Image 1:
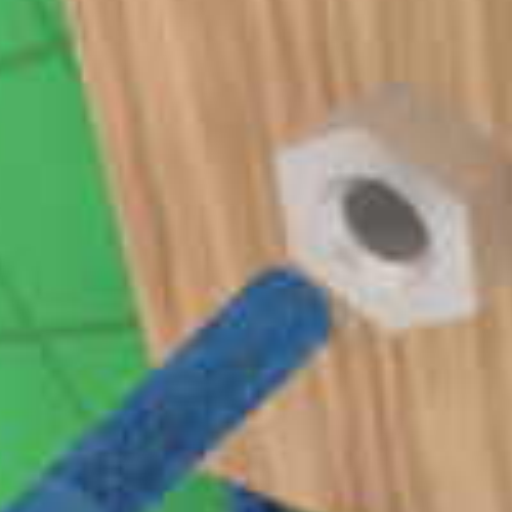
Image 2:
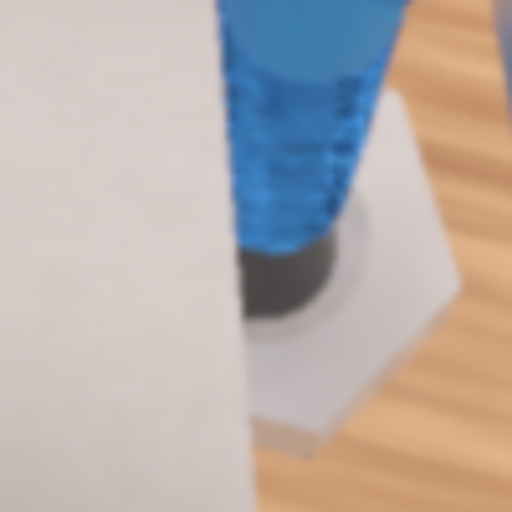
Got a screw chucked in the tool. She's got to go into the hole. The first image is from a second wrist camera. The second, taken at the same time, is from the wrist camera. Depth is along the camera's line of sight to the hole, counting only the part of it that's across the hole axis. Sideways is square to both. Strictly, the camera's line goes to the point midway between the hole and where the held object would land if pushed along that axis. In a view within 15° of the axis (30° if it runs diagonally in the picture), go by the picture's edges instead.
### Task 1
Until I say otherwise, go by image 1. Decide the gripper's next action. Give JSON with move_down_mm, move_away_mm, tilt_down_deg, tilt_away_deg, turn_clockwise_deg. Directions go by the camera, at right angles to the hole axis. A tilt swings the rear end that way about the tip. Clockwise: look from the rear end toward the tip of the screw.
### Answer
{"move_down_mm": 0.0, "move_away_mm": 0.0, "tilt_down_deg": 0, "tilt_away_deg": 0, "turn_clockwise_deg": 0}
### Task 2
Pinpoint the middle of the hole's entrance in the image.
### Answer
(373, 233)
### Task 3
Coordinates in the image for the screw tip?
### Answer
(296, 304)
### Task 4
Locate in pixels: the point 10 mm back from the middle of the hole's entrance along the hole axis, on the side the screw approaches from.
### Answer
(297, 303)
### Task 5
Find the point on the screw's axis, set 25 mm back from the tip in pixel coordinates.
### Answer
(94, 494)
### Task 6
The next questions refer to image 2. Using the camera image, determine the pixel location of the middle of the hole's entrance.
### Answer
(258, 233)
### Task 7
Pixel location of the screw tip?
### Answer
(271, 176)
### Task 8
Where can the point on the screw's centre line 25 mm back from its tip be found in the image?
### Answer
(307, 14)
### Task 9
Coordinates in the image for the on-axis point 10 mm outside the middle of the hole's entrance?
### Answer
(271, 178)
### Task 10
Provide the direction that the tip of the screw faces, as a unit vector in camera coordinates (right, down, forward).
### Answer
[0.00, 0.39, 0.92]
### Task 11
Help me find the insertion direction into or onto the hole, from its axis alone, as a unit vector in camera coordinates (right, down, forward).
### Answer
[0.00, 0.39, 0.92]
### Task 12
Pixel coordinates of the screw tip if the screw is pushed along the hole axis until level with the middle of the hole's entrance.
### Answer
(258, 232)
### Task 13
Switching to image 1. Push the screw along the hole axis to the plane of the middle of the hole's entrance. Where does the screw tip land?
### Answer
(373, 233)
